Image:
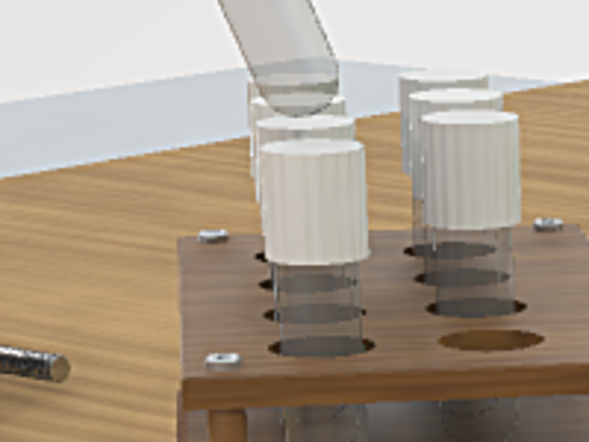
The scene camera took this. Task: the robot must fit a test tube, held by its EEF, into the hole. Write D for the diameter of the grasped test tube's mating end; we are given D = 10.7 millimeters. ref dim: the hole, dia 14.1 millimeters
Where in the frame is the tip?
(314,113)

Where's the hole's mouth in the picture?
(490,340)

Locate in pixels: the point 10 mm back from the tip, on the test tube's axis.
(281,39)

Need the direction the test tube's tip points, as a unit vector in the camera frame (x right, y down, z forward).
[0.37, 0.83, 0.43]

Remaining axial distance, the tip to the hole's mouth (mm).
29.8 mm

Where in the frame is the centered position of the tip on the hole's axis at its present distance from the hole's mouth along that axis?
(483,110)

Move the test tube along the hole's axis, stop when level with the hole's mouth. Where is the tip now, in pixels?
(326,343)

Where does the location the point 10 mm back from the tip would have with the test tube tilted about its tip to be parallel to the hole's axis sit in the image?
(310,32)

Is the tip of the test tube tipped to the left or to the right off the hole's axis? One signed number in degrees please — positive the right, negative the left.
+21.7

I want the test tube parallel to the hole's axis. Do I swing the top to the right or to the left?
right

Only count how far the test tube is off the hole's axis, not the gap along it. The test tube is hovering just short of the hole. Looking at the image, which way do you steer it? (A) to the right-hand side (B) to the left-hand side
A

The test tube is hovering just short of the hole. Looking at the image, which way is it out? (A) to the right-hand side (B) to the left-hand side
B

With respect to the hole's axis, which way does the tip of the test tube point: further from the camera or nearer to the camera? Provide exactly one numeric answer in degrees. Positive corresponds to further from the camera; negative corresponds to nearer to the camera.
+3.8
